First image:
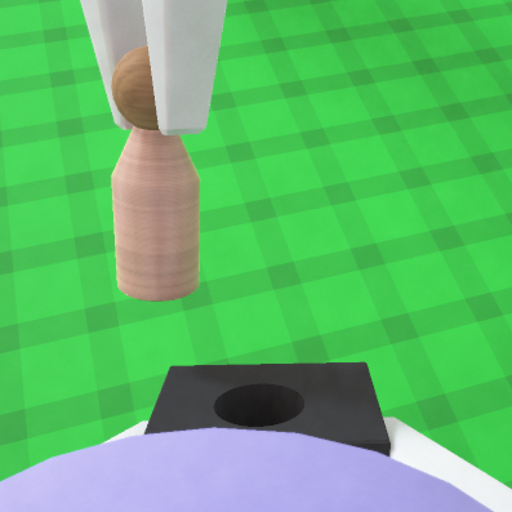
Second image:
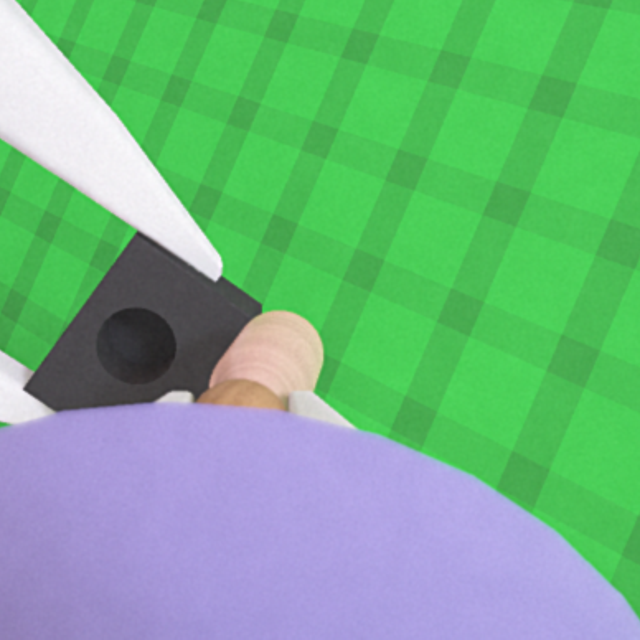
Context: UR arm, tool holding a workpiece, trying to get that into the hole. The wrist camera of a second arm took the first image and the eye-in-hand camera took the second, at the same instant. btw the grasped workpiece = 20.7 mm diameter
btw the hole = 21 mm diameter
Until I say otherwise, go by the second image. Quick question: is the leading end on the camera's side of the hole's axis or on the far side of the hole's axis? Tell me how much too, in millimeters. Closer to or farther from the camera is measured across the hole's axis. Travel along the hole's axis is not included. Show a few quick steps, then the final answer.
The second image: leading end at (280,352), hole at (136,346)
The first image: leading end at (158,284), hole at (259,403)
Let g be the gap along the axis, d the offset away from the second image's camera, and s the offset to the right in the second image
s ≈ 34.9 mm
In the second image it looks -14.4 mm out along the axis: 0.34 g + 0.92 d - 0.22 s = -14.4
In the first image it looks 31.7 mm out along the axis: 0.88 g + 0.14 d + 0.44 s = 31.7
Solving: g = 21.0 mm, d = -15.1 mm
So: Camera's side, 15.1 mm
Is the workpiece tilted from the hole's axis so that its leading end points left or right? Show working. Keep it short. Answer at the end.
Leading end at (280,352)
30 mm back along its center line: (257,395)
If it were straight, that would be at (280,398)
The difference has a component of 23.0 px left
At about 4.93 px/mm, that's 23.0 / 4.93 = 4.7 mm
Its back end leans asin(4.7 / 30) = 9° that way, so its leading end points right
So: Right
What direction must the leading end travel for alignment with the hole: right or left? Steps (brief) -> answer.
Leading end at (280,352), hole at (136,346)
Gap along the axis ≈ 20.7 mm
Pushed straight in, it lands at (280,328)
Its miss has a component of 133.4 px right
Scale that way ≈ 3.82 px/mm
Offset = 133.4 / 3.82 = 34.9 mm
So: Left
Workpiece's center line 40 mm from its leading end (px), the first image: (155,128)
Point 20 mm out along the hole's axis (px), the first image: (256,322)
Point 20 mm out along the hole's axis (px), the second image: (122,371)
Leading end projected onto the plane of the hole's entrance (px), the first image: (165,357)
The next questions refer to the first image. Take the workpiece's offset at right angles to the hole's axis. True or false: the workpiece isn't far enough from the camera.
False
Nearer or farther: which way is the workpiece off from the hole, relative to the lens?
Farther
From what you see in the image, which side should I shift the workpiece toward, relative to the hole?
The right
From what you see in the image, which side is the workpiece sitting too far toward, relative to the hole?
The left
